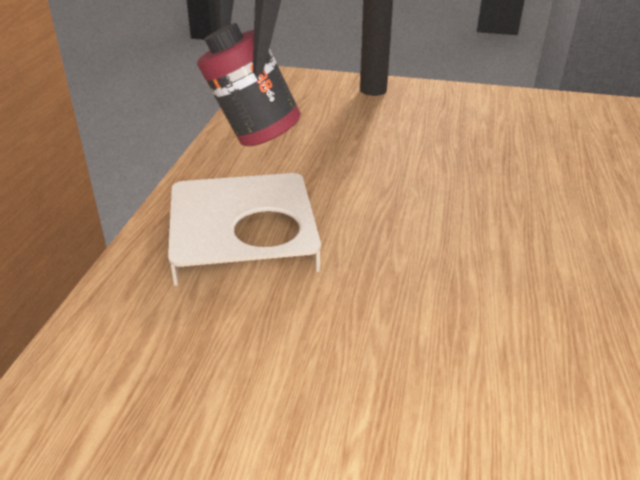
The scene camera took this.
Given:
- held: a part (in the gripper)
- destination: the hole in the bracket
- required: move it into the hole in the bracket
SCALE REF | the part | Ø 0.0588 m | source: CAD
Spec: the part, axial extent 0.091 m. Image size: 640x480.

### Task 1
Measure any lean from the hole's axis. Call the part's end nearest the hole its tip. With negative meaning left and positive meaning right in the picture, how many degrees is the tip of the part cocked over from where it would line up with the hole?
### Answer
24°

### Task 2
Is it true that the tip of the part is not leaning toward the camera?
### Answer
No

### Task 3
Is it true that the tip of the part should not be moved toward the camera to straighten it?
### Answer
Yes

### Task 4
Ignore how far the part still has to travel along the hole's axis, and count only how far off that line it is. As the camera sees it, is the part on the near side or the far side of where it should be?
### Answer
the far side

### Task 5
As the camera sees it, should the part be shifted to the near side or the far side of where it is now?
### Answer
the near side

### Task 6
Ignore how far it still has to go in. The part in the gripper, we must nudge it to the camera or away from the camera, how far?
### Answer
To the camera, 5.1 mm.

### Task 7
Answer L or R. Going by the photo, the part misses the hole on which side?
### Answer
R

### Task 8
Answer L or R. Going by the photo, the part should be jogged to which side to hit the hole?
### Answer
L

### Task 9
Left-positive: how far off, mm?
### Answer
-8.1 mm
